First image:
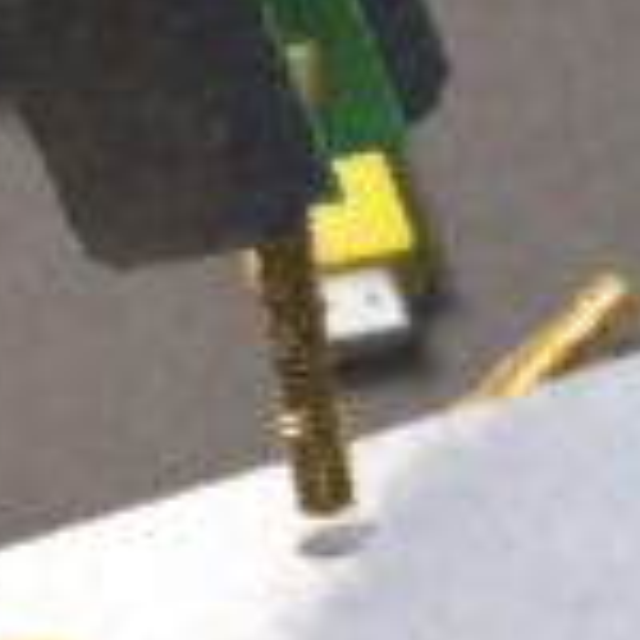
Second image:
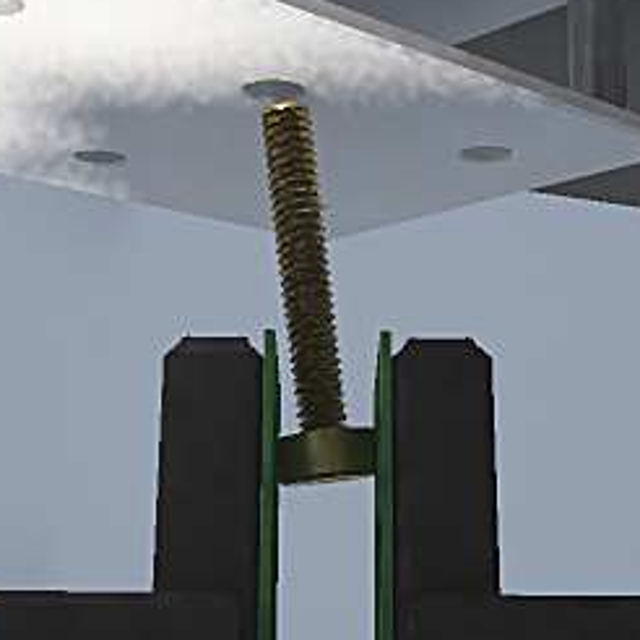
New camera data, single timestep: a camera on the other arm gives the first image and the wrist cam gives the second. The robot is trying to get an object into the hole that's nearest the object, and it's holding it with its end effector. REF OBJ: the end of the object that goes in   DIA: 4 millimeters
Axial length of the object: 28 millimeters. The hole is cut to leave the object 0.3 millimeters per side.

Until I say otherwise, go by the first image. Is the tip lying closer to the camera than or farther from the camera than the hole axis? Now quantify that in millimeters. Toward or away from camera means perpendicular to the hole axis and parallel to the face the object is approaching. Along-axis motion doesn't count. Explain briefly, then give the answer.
The first image: tip at (326, 508), hole at (333, 539)
The second image: tip at (285, 109), hole at (273, 91)
Let g be the gap along the axis, d the offset away from the first image's camera, and s the offset to the right in the first image
s ≈ 0.1 mm
In the first image it looks 2.0 mm out along the axis: 0.9 g + 0.43 d = 2.0
In the second image it looks 0.9 mm across the axis (right is positive): 0.79 d + 0.61 s = 0.9
Solving: g = 1.7 mm, d = 1.1 mm
=> farther, 1.1 mm
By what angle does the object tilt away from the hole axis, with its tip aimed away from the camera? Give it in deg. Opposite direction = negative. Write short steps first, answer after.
Tip at (326, 508)
10 mm back along its center line: (301, 351)
If it were straight, that would be at (289, 359)
The difference has a component of 6.7 px farther from the camera
At about 6.64 px/mm, that's 6.7 / 6.64 = 1.0 mm
Its back end leans asin(1.0 / 10) = 6° that way, so its tip points closer to the camera
=> -6
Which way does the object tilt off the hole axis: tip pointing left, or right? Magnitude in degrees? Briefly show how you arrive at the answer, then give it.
Tip at (326, 508)
10 mm back along its center line: (301, 351)
If it were straight, that would be at (289, 359)
The difference has a component of 12.8 px right
At about 16.75 px/mm, that's 12.8 / 16.75 = 0.8 mm
Its back end leans asin(0.8 / 10) = 5° that way, so its tip points left
=> left, 5 deg
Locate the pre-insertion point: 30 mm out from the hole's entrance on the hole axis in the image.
(217, 70)
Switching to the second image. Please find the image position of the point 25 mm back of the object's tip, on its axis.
(324, 433)
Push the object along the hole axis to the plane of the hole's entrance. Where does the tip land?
(285, 89)
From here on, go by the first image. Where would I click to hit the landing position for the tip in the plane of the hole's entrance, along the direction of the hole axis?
(332, 532)
